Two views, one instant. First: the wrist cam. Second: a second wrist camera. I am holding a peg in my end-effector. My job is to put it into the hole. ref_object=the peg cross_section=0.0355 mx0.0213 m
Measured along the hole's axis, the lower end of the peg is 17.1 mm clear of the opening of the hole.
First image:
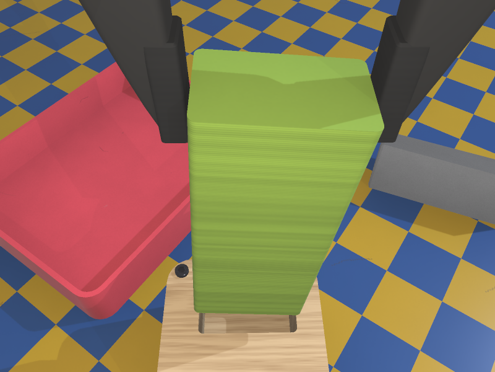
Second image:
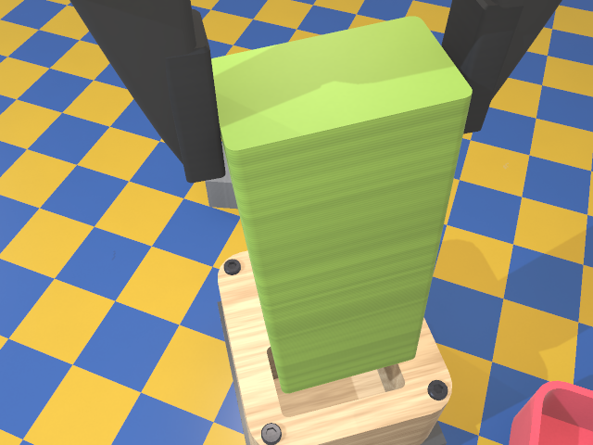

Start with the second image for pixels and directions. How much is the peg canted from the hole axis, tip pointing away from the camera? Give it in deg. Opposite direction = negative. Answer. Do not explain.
1
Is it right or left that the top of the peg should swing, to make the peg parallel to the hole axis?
right
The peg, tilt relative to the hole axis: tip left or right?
right
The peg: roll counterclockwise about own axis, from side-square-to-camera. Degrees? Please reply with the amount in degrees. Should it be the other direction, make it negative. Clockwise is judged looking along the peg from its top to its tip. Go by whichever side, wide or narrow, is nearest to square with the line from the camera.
16
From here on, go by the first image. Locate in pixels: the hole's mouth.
(247, 304)
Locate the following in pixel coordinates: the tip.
(247, 284)
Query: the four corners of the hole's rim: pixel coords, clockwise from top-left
(201, 279), (292, 277), (297, 332), (197, 333)
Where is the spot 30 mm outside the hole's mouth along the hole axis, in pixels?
(247, 265)
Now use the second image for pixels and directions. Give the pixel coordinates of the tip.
(338, 339)
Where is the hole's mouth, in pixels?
(334, 366)
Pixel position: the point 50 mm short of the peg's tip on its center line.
(335, 223)
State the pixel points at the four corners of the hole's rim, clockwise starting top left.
(265, 347), (380, 320), (407, 386), (283, 418)
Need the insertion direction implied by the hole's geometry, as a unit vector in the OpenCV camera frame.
[0.00, 0.63, 0.78]
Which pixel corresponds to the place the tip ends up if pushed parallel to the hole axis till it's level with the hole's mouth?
(334, 366)
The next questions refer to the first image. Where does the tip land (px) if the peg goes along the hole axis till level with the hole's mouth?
(247, 304)
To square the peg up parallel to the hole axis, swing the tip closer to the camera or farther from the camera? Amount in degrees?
closer, 1 degree
